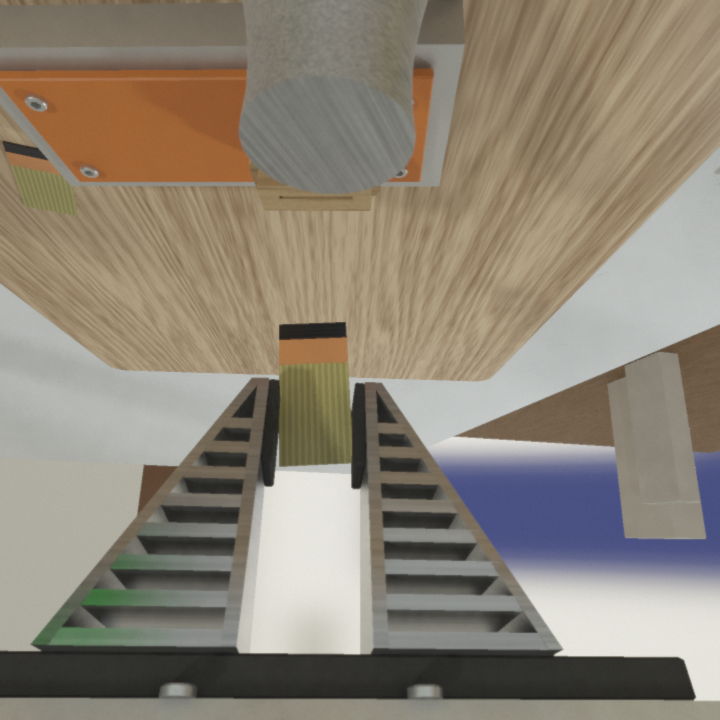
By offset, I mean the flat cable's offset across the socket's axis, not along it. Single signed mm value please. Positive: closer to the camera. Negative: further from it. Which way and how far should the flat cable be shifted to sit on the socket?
13
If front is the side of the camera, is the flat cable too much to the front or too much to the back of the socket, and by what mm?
Too much to the back, 13 mm.
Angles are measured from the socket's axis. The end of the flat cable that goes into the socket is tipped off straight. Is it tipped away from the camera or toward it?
away
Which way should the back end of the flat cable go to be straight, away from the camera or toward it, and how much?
Away from the camera, 8 degrees.
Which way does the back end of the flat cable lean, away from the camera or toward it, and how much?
Toward the camera, 8 degrees.
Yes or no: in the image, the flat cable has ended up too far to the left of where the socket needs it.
No
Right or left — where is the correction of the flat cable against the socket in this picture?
Left
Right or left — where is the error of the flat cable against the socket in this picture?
Right
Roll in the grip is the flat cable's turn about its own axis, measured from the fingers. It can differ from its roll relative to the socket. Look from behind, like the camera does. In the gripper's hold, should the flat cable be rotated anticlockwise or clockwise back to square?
It should be rotated clockwise by 3 degrees.
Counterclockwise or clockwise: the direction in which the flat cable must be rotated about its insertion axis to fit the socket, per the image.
counterclockwise
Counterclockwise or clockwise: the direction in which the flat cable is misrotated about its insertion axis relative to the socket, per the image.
clockwise
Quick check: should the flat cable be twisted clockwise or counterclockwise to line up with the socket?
counterclockwise
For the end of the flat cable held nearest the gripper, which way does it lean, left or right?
right
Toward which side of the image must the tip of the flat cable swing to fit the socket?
Right
